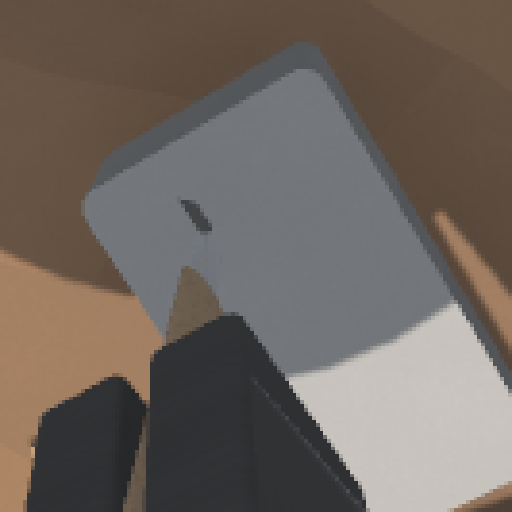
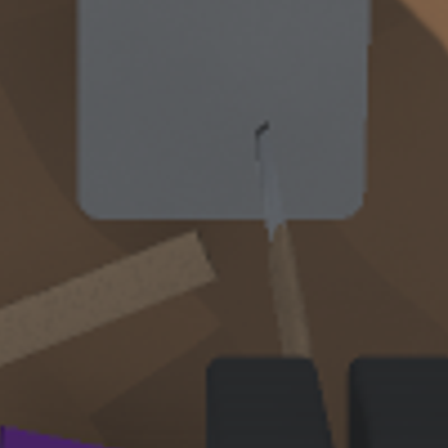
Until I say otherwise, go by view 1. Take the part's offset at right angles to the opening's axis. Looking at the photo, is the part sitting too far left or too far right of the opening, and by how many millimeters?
Too far right, 2.1 mm
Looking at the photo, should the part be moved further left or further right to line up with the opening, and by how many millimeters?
Further left, 2.1 mm
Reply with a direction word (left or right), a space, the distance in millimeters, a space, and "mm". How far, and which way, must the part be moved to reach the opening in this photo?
left 2.1 mm
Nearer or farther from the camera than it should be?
farther
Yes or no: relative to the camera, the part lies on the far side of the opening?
Yes
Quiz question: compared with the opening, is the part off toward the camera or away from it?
Away from it
